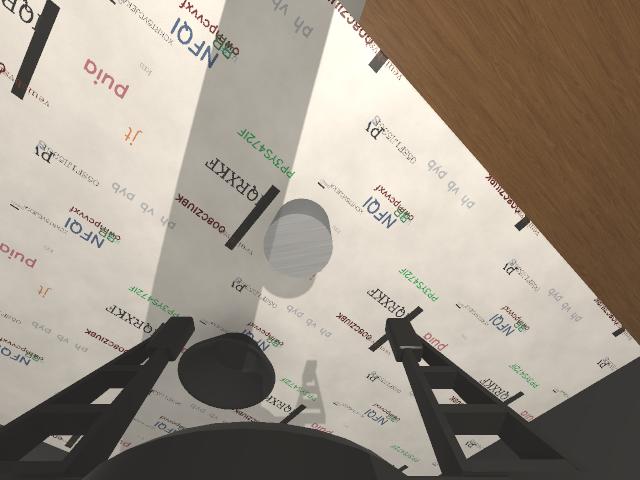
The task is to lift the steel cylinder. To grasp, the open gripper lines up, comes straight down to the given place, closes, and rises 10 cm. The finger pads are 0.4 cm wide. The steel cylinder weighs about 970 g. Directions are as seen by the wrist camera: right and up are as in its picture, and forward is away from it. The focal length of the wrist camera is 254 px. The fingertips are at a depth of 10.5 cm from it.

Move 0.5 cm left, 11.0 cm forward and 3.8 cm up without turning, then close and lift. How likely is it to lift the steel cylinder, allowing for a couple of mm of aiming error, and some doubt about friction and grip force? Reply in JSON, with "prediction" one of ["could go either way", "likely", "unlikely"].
{"prediction": "likely"}
